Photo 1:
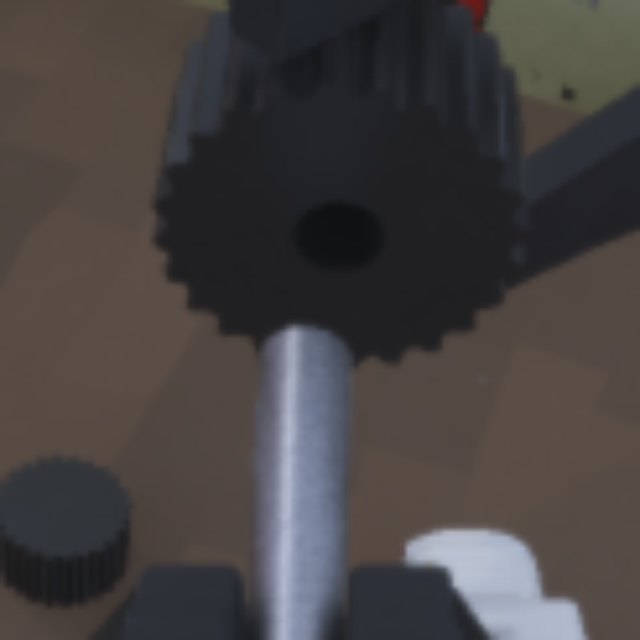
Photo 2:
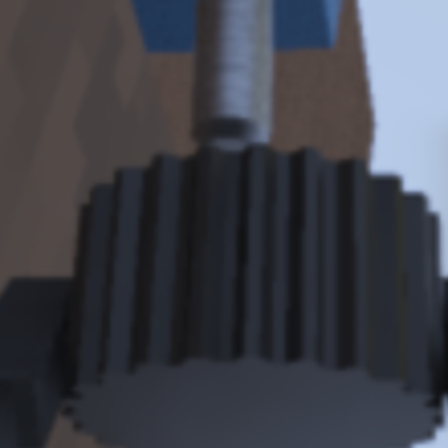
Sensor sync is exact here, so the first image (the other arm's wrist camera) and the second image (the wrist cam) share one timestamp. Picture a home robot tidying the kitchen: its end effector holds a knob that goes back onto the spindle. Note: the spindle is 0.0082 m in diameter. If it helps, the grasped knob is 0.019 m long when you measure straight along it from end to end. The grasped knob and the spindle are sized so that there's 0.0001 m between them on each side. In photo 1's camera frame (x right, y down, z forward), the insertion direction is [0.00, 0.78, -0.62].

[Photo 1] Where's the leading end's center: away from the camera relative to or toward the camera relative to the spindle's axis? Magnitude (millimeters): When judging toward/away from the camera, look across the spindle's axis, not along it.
3.5 mm toward
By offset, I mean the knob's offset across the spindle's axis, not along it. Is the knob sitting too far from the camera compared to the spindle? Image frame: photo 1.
No
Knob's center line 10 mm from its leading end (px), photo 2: (256, 328)
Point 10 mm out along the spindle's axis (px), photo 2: (227, 239)
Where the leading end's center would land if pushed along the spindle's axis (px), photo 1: (338, 319)
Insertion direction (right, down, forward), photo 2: [-0.01, -0.91, 0.42]
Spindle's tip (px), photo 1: (305, 346)
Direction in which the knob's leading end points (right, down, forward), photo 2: [0.01, -0.90, 0.45]
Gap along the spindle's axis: 10.6 mm
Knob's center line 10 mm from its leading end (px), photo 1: (343, 168)
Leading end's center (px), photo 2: (259, 232)
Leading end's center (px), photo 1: (339, 237)
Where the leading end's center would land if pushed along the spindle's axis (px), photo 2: (261, 135)
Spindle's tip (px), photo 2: (229, 149)
